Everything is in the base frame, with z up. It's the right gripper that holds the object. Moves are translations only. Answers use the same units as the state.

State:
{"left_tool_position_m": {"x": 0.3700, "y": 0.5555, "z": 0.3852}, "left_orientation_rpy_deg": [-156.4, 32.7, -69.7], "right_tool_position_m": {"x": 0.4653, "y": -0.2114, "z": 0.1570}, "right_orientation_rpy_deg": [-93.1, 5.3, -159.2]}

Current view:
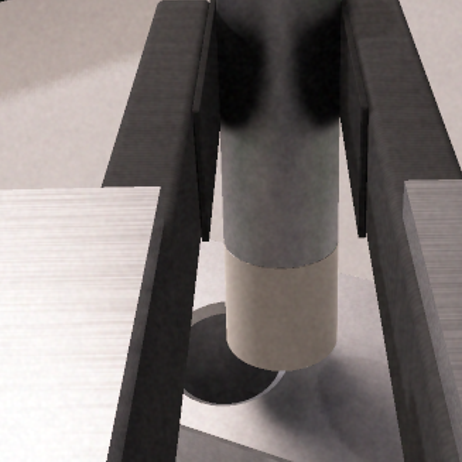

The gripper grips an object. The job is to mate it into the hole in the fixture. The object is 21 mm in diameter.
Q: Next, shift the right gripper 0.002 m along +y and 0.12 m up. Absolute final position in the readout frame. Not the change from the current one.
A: {"x": 0.4653, "y": -0.2094, "z": 0.2770}
